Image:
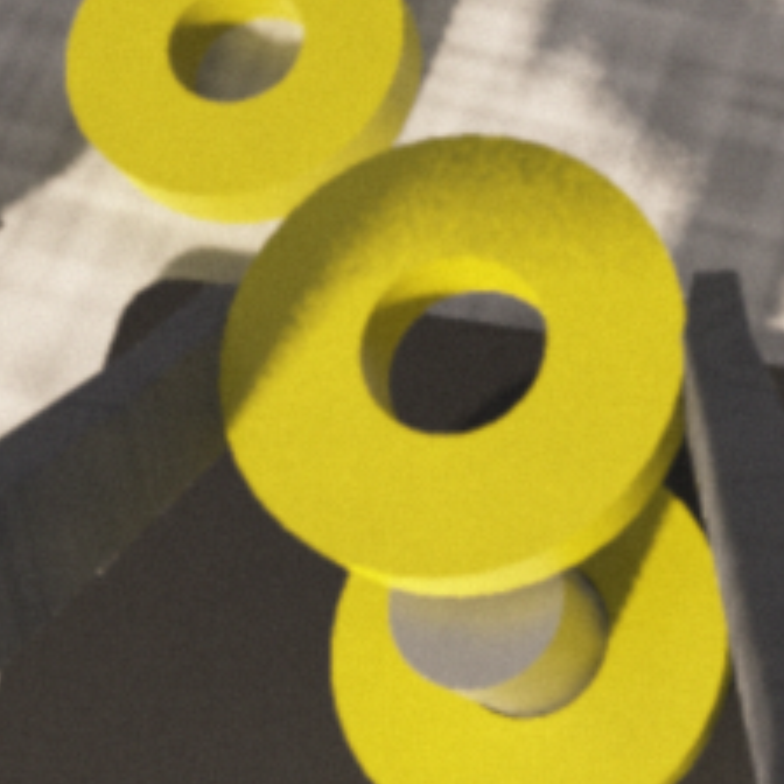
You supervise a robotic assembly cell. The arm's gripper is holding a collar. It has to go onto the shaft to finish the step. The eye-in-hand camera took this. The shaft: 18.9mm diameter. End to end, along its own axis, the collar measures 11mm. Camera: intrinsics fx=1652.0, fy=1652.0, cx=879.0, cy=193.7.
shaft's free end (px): [476, 599]
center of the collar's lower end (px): [477, 373]
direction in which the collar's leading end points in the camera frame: [-0.01, 0.38, 0.93]
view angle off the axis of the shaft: 15°
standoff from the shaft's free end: 2 mm
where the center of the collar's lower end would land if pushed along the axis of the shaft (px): [480, 377]
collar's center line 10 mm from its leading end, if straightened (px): [456, 348]
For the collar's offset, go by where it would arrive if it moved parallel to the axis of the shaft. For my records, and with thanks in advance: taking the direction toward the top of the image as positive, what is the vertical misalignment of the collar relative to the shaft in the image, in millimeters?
+25 mm
